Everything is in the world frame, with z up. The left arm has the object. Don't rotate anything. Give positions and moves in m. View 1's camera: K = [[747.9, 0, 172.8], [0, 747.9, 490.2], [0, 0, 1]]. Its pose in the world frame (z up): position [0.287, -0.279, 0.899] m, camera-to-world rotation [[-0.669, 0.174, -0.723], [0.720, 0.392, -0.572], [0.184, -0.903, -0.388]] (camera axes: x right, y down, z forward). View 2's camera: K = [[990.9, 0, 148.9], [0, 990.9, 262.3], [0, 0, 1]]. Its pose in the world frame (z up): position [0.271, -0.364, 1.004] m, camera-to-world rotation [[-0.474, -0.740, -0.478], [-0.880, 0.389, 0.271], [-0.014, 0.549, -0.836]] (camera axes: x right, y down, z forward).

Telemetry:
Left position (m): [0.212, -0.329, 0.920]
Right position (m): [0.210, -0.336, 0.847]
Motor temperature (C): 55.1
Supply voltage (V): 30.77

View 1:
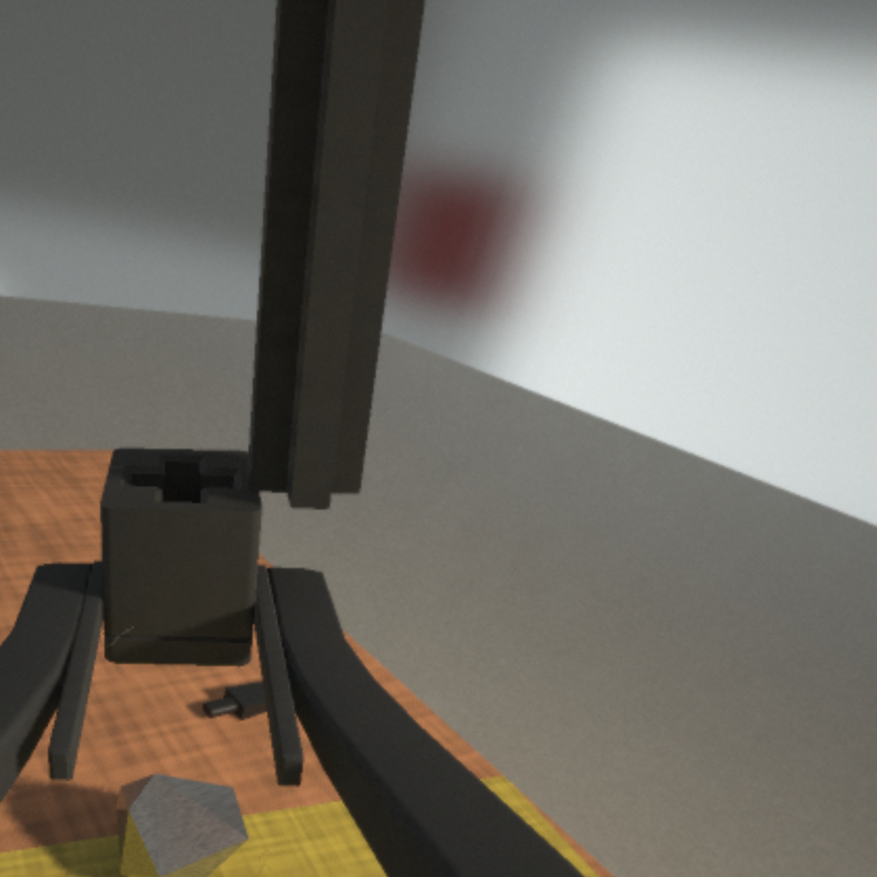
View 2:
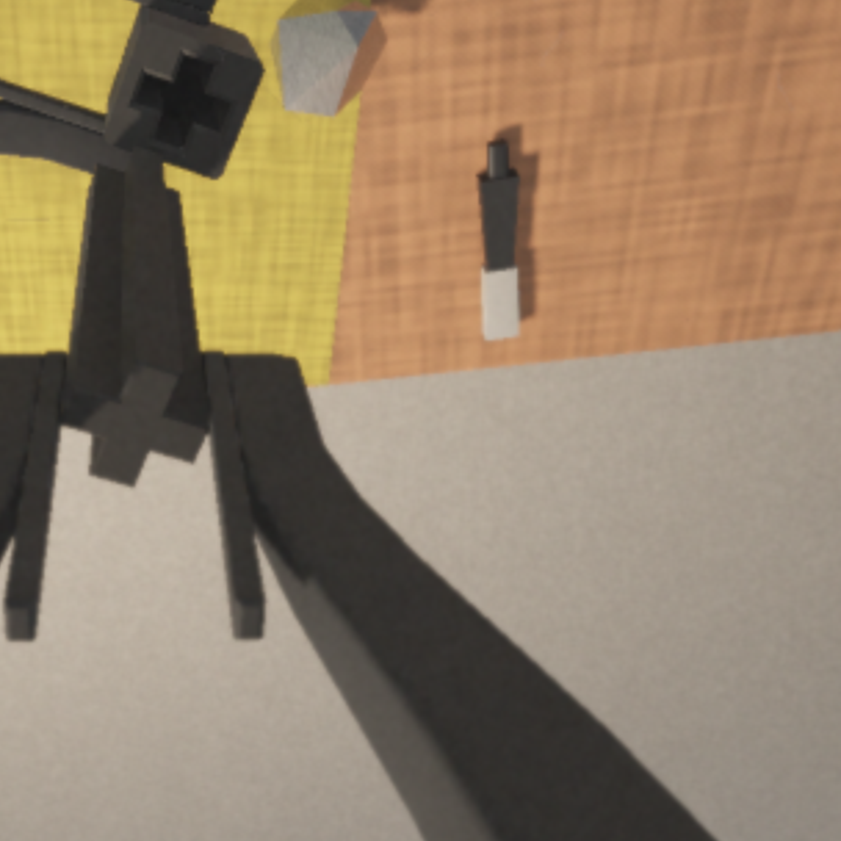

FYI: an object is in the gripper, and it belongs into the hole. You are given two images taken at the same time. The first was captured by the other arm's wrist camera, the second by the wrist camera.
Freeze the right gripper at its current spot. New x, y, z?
[0.210, -0.336, 0.847]
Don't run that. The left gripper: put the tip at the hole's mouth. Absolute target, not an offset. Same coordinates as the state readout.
[0.220, -0.342, 0.917]
